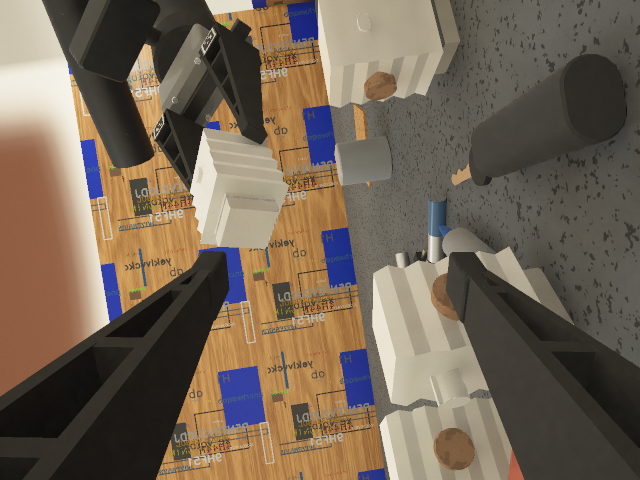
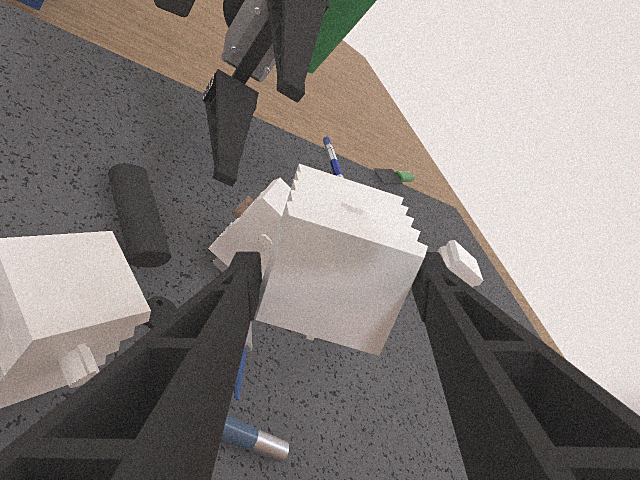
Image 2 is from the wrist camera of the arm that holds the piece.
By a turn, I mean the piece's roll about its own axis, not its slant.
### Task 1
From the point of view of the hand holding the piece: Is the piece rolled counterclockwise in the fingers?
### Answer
no
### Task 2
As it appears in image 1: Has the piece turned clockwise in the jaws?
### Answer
no
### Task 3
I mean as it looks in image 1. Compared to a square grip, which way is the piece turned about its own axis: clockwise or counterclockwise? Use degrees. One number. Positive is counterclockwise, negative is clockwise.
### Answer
19
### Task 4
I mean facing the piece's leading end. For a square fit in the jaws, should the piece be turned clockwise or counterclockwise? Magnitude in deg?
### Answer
clockwise, 19°
